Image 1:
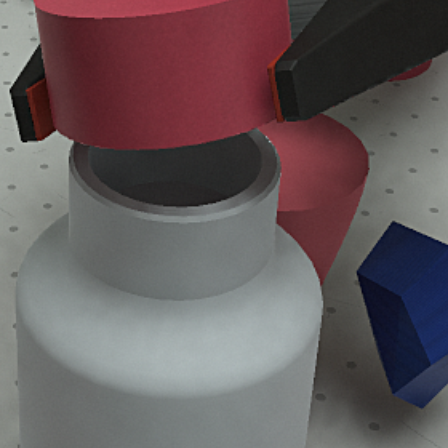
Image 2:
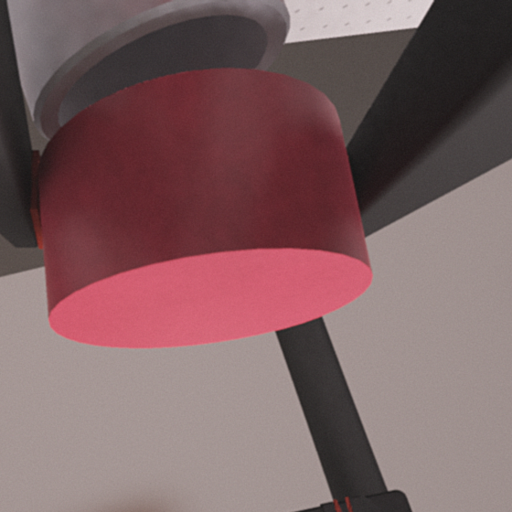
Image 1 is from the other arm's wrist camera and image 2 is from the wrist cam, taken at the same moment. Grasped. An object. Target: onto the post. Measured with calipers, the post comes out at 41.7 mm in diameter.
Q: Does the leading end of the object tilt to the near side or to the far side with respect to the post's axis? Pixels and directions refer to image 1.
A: Near side
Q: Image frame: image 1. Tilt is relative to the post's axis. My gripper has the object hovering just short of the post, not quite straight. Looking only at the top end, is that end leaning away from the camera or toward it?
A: Away from the camera.
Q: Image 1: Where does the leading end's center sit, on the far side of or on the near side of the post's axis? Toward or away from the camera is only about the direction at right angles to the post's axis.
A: Near side
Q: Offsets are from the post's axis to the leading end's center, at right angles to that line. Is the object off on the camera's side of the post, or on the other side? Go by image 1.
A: the camera's side
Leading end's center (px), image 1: (173, 105)
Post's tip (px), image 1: (174, 155)
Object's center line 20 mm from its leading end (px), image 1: (160, 4)
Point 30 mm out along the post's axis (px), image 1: (181, 20)
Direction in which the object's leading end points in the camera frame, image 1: [0.14, 0.95, 0.29]
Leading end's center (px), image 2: (184, 165)
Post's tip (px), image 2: (161, 87)
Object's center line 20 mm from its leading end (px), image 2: (201, 284)
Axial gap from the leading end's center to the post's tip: 12.5 mm
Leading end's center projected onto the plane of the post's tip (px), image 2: (159, 93)
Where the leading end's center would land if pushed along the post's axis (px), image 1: (171, 159)
